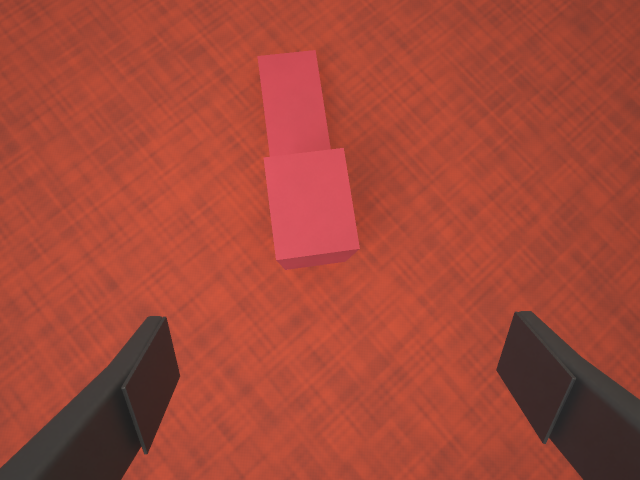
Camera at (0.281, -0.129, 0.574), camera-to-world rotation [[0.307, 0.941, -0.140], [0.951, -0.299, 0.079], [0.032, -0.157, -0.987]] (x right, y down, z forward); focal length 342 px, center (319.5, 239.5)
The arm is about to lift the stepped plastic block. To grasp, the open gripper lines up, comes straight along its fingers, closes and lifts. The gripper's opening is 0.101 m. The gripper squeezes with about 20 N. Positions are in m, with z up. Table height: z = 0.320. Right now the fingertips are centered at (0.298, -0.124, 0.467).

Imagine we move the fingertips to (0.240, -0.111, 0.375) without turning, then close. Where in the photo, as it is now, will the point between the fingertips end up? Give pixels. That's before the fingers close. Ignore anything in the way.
(317, 219)

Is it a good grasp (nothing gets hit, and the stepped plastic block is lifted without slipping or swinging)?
Yes

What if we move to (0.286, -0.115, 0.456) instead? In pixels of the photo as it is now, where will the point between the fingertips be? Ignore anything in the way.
(352, 296)

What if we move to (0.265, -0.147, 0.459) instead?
(242, 265)

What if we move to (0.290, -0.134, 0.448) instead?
(303, 322)

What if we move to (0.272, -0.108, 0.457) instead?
(359, 250)

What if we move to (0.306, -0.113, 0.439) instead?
(367, 345)

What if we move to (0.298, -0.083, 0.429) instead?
(424, 300)

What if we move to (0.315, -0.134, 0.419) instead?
(321, 373)
